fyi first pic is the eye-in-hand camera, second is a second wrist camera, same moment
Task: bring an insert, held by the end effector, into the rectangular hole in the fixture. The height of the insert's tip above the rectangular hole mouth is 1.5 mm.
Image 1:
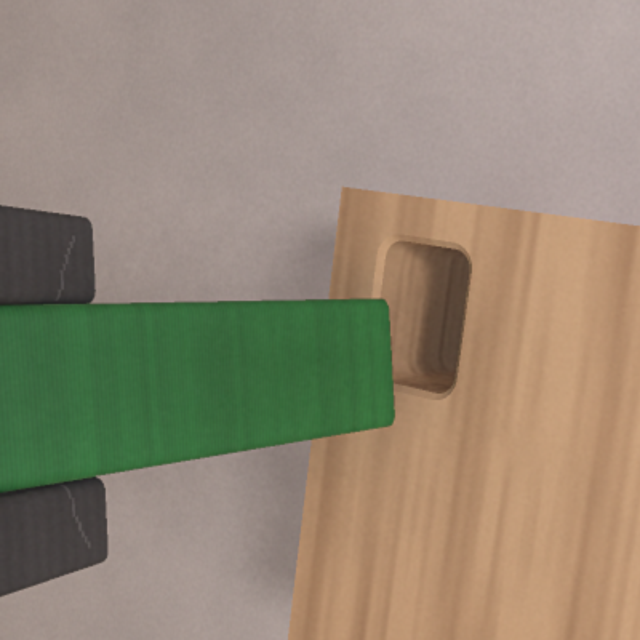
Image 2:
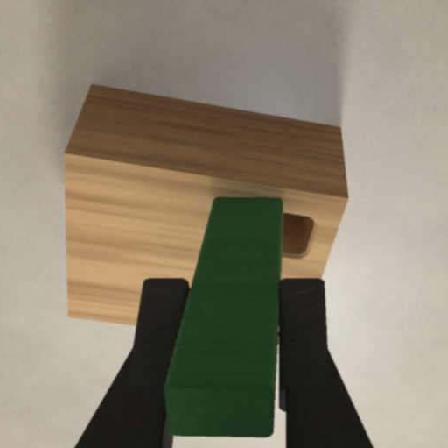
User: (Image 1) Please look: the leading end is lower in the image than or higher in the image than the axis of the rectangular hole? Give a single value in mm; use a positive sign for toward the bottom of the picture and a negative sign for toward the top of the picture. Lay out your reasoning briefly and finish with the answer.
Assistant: Leading end at (368, 362), rectangular hole at (416, 316)
Gap along the axis ≈ 1.5 mm
Pushed straight in, it lands at (375, 361)
Its miss has a component of 43.2 px toward the bottom of the picture
Scale that way ≈ 7.44 px/mm
Offset = 43.2 / 7.44 = 5.8 mm
So: 5.8
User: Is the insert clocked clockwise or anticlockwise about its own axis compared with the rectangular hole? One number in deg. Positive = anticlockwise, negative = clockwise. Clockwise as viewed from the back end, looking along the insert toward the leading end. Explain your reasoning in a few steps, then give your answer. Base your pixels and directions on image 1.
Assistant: Across its leading end, its midline runs from (365, 303) to (371, 420)
Matched to the rectangular hole, that would run from (372, 304) to (364, 418)
So it's rolled about 11° anticlockwise
So: 11
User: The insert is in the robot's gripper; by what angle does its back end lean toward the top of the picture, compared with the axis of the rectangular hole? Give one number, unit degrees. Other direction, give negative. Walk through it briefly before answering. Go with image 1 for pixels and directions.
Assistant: Leading end at (368, 362)
30 mm back along its center line: (141, 383)
If it were straight, that would be at (185, 377)
The difference has a component of 5.2 px toward the bottom of the picture
At about 9.57 px/mm, that's 5.2 / 9.57 = 0.5 mm
Its back end leans asin(0.5 / 30) = 1° that way, so its leading end points toward the top of the picture
So: -1
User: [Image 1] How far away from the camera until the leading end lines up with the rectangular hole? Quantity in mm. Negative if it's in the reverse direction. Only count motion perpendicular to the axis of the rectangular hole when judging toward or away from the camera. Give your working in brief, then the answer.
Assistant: Image 1: leading end at (368, 362), rectangular hole at (416, 316)
Image 2: leading end at (248, 216), rectangular hole at (273, 233)
Let g be the gap along the axis, d the offset away from image 1's camera, and s the offset downward in image 1
s ≈ 5.8 mm
In image 1 it looks 6.4 mm out along the axis: 0.56 g + 0.83 d - 0.04 s = 6.4
In image 2 it looks -4.0 mm out along the axis: 0.67 g - 0.74 d + 0.03 s = -4.0
Solving: g = 1.5 mm, d = 7.0 mm
So: -7.0
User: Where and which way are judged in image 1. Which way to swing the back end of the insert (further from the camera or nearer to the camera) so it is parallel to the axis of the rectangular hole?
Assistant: nearer
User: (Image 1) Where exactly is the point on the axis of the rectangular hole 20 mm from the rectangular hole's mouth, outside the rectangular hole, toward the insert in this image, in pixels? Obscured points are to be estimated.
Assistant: (313, 317)
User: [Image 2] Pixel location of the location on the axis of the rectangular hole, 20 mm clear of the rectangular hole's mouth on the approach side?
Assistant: (272, 291)
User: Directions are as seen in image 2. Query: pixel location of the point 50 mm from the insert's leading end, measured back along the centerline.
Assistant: (230, 339)
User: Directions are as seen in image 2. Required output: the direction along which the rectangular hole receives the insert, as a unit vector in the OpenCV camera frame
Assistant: [0.00, -0.69, 0.72]
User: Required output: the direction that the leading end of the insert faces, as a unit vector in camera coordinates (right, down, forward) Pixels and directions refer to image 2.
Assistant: [0.02, -0.49, 0.87]
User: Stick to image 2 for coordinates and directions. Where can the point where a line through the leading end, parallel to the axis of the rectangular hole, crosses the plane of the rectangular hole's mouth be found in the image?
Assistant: (248, 212)
